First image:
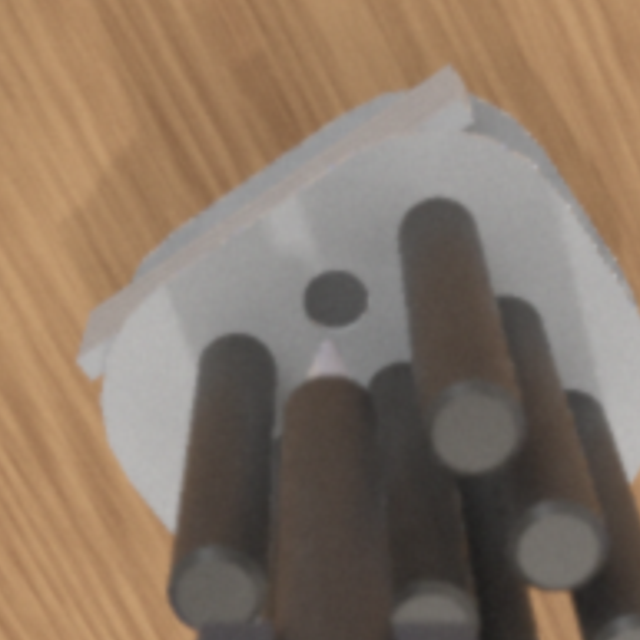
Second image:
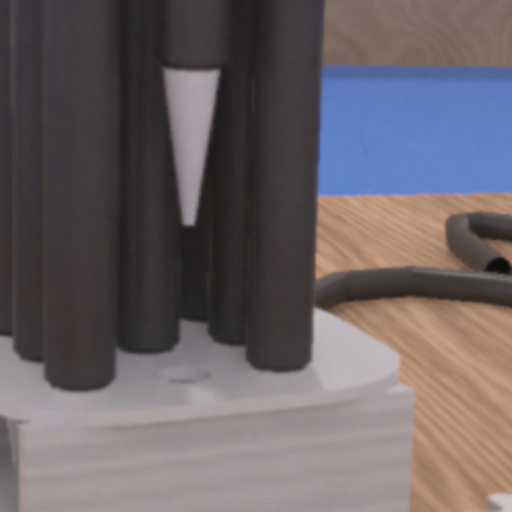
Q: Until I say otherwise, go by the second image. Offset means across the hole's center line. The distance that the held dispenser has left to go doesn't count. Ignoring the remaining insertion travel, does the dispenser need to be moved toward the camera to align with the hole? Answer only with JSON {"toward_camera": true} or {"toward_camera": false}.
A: {"toward_camera": false}
